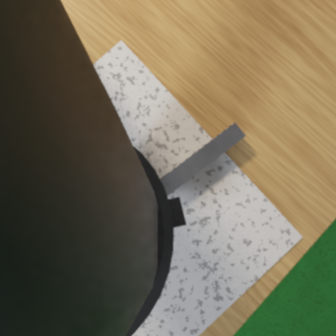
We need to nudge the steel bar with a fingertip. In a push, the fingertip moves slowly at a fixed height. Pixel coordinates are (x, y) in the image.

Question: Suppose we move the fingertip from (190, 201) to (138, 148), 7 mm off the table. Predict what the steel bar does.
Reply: It slides, and turns clockwise by about 50° (seen from above).
